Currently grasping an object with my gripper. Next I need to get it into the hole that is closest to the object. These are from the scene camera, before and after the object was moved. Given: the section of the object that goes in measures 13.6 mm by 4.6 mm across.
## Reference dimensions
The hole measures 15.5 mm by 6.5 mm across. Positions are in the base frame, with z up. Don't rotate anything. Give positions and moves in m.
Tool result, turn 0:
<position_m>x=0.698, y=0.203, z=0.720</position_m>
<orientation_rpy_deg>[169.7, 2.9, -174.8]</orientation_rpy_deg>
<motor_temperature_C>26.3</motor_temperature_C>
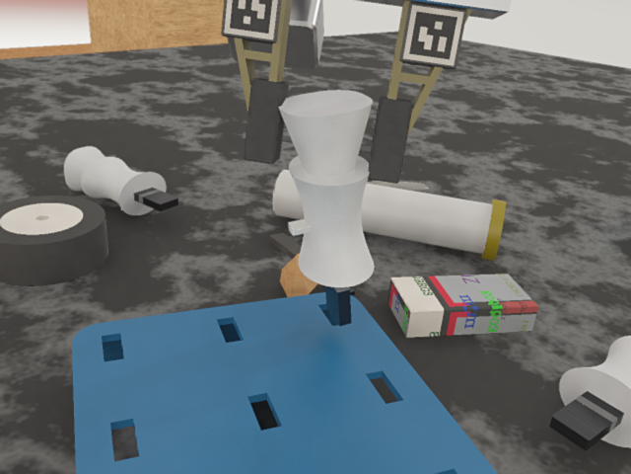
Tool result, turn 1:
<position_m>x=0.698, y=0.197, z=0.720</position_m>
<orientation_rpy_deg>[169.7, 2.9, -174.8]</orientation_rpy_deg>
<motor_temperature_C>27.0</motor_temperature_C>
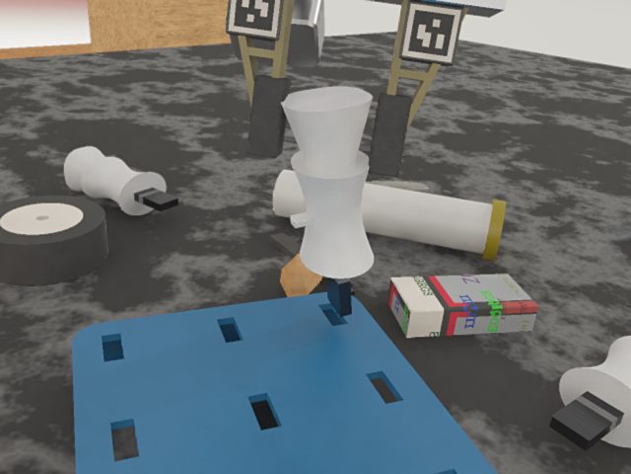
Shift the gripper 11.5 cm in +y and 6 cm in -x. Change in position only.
x=-0.060, y=0.115, z=0.000
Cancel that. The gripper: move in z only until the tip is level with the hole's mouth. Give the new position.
x=0.698, y=0.197, z=0.713
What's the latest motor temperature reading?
27.0 C
